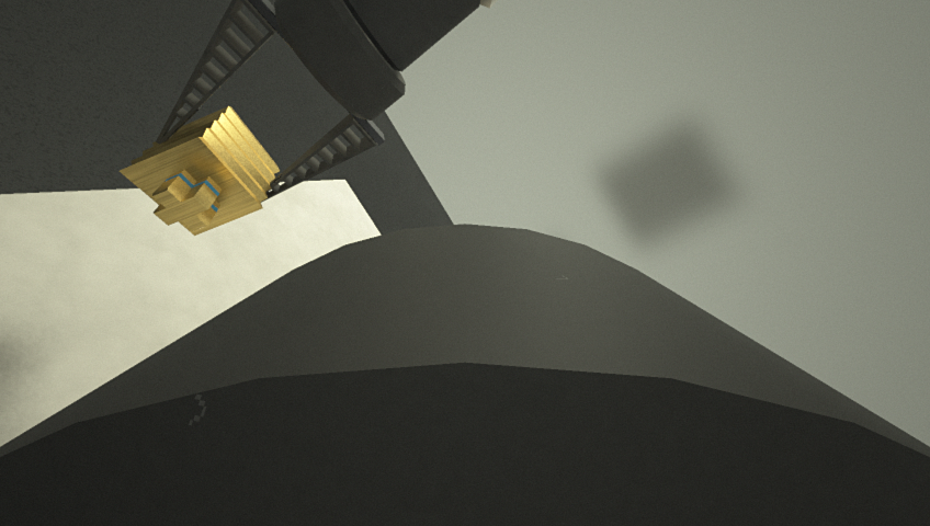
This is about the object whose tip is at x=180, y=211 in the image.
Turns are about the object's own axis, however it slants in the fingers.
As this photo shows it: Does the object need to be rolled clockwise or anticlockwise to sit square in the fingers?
Anticlockwise
